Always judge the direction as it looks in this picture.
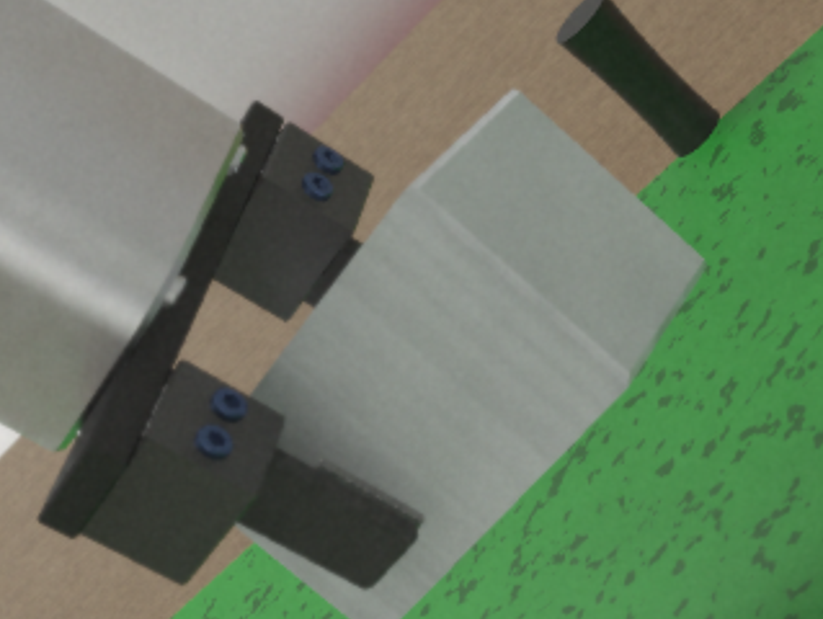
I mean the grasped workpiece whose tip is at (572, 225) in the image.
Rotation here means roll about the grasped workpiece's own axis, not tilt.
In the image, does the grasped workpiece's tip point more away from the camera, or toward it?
Toward
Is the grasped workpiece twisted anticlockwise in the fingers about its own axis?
No
